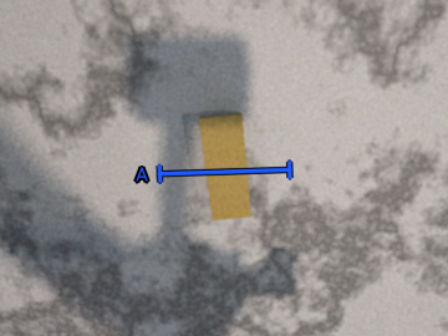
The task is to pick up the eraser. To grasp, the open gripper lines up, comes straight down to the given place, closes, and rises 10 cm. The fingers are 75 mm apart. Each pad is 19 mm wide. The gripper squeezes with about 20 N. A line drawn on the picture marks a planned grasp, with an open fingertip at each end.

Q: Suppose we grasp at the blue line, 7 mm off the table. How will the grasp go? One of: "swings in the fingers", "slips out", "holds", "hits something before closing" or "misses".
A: holds
